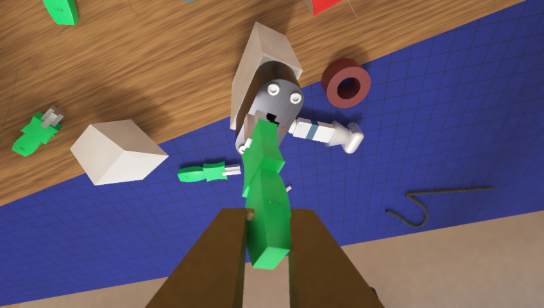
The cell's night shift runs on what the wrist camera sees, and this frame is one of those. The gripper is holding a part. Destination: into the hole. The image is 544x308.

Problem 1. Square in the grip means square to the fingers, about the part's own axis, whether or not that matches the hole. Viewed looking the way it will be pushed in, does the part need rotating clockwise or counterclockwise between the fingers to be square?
counterclockwise

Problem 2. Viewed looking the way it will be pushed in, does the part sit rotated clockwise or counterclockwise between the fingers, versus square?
clockwise

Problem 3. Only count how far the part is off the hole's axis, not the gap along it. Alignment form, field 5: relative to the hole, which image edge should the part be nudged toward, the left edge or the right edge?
Right edge

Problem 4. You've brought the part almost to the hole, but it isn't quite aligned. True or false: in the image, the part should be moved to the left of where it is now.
False

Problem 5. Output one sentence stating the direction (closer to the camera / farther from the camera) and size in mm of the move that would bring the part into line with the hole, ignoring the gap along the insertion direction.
Move it 11 mm farther from the camera.
